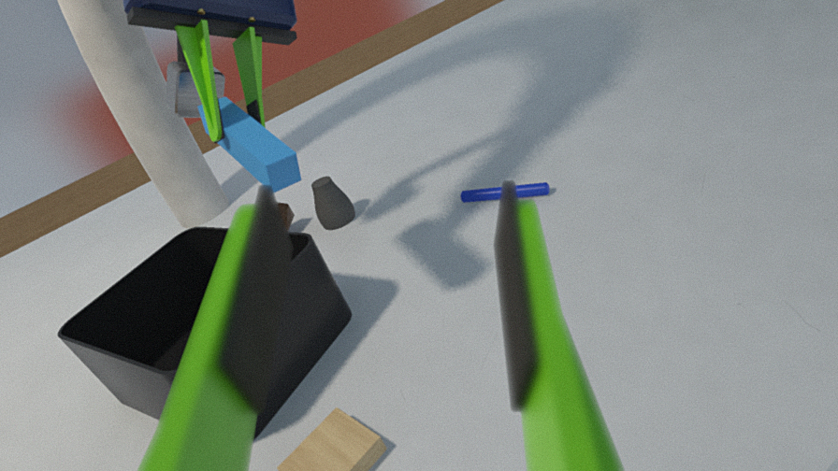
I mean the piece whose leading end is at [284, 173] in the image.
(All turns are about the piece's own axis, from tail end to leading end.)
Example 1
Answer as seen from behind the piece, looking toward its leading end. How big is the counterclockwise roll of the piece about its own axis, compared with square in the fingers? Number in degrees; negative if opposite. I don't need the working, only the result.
-21.9
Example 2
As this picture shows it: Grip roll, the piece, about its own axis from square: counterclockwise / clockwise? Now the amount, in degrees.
21.9 degrees counterclockwise
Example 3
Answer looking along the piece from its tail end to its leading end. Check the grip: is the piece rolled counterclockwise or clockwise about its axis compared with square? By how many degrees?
21.9 degrees clockwise
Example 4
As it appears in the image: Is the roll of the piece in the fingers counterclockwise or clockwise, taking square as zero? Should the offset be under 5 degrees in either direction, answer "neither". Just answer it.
counterclockwise
